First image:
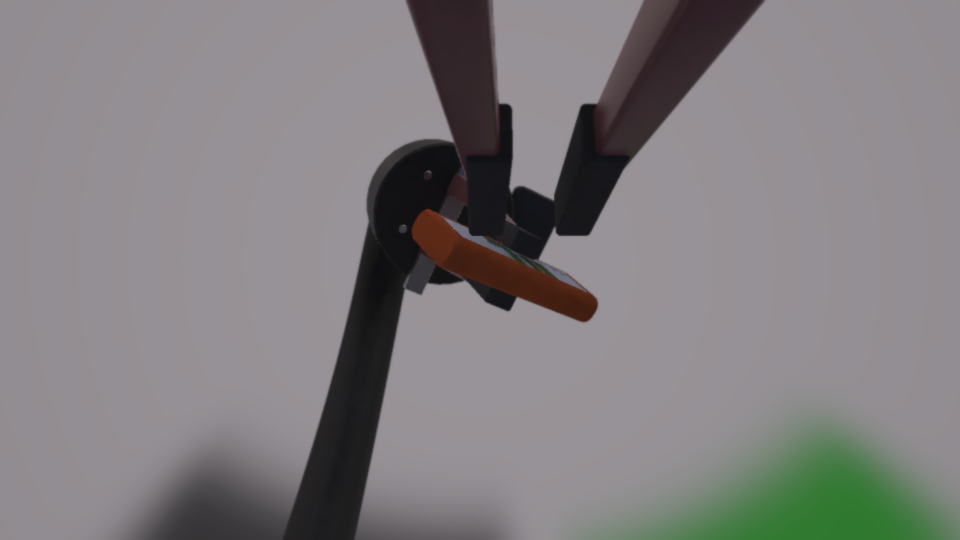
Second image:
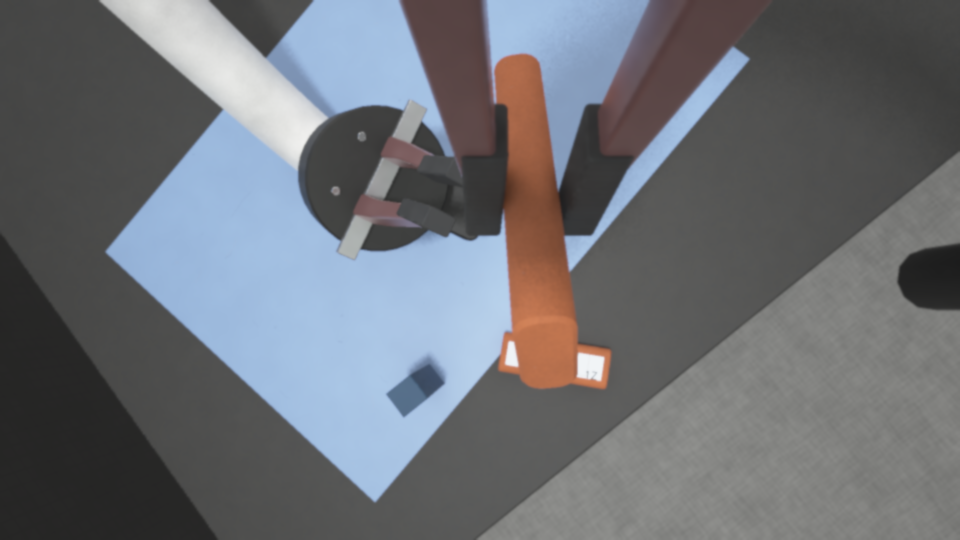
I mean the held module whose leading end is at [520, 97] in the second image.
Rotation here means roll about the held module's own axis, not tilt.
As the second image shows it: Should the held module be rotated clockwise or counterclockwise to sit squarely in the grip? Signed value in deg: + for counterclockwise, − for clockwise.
-8
